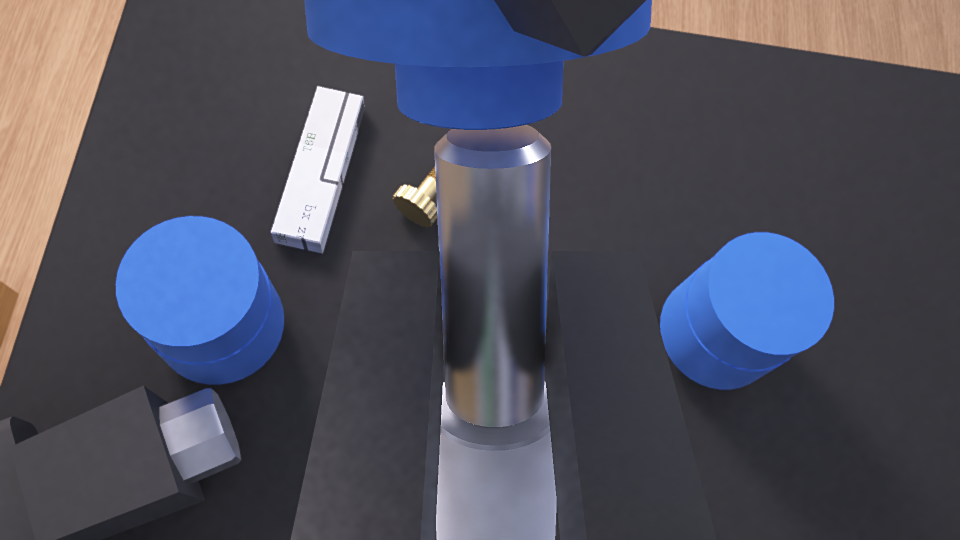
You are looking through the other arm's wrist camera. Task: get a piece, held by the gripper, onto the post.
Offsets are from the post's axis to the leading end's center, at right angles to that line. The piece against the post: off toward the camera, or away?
away
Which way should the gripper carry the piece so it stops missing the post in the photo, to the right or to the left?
It should carry it to the right.
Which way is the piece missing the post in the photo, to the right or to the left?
It's missing it to the left.
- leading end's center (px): (479, 103)
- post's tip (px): (492, 134)
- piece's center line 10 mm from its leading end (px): (478, 32)
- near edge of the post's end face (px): (493, 151)
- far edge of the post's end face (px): (492, 120)
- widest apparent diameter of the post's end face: 92 px
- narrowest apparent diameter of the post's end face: 31 px
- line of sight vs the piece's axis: 73°
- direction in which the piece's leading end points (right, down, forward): [0.02, 0.87, 0.49]
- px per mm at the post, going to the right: 6.9
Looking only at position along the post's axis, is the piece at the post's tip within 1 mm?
no
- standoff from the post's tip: 4 mm
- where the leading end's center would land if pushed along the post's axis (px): (480, 132)
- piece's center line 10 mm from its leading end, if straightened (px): (478, 32)
